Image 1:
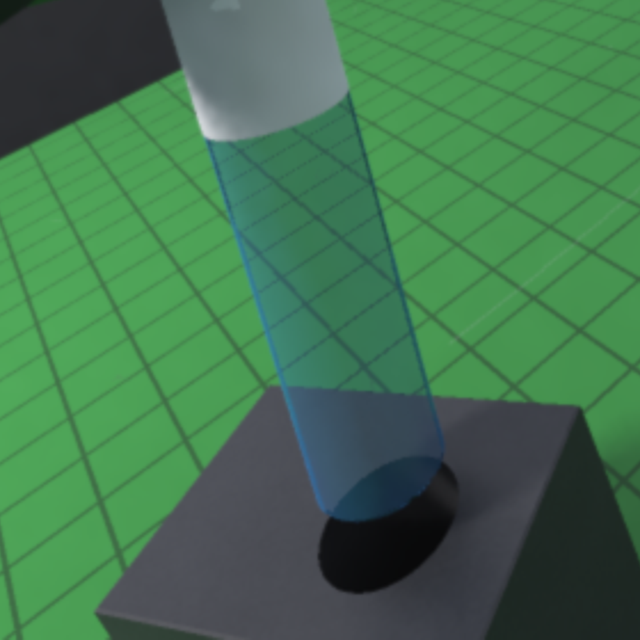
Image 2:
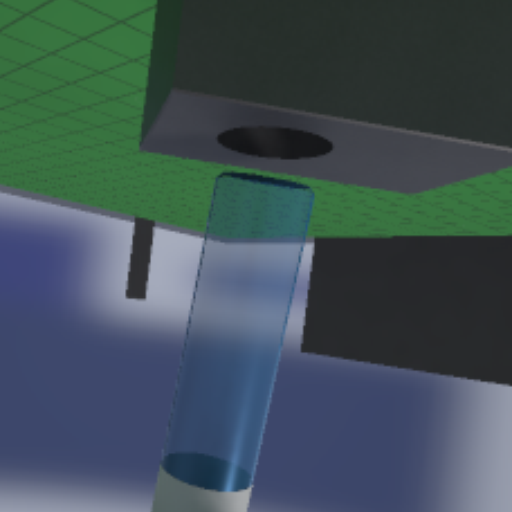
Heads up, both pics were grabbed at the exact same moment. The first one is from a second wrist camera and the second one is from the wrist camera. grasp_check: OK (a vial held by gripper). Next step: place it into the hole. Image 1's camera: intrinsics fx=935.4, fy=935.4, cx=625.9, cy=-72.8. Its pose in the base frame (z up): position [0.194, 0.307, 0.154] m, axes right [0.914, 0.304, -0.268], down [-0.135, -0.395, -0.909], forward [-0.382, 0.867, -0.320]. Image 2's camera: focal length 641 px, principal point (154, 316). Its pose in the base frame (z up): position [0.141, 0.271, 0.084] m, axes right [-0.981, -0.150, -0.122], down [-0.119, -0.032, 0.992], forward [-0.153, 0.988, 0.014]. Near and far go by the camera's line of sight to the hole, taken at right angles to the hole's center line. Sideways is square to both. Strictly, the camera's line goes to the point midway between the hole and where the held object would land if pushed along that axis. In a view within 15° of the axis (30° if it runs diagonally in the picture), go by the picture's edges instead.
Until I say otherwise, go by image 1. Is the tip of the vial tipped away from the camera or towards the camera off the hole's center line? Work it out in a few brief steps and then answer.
If it were straight, the vial would be seen about 49° from end-on
It's seen about 53° from end-on
Its tail end leans 53 - 49 = 4° away from the camera, so its tip points towards the camera
=> towards
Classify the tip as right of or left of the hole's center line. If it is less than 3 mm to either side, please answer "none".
none
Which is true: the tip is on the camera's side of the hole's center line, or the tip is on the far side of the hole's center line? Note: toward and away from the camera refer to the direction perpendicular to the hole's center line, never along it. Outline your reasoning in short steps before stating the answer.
Image 1: tip at (383, 472), hole at (389, 519)
Image 2: tip at (265, 180), hole at (274, 144)
Let g be the gap along the axis, d the offset away from image 1's camera, and s the offset to the right in image 1
s ≈ 1.7 mm
In image 1 it looks 5.0 mm out along the axis: 0.73 g + 0.68 d - 0.01 s = 5.0
In image 2 it looks 5.9 mm out along the axis: 0.96 g + 0.22 d + 0.15 s = 5.9
Solving: g = 5.6 mm, d = 1.4 mm
=> far side
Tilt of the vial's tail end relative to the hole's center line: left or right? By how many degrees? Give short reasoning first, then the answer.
Tip at (383, 472)
50 mm back along its center line: (278, 113)
If it were straight, that would be at (224, 145)
The difference has a component of 64.6 px right
At about 9.68 px/mm, that's 64.6 / 9.68 = 6.7 mm
Its tail end leans asin(6.7 / 50) = 8° that way, so its tip points left
=> right, 8°
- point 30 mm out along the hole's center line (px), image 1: (300, 339)
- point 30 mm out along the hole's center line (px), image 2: (251, 329)
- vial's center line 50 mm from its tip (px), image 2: (207, 466)
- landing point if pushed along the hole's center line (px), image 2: (270, 147)
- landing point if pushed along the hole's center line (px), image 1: (398, 503)
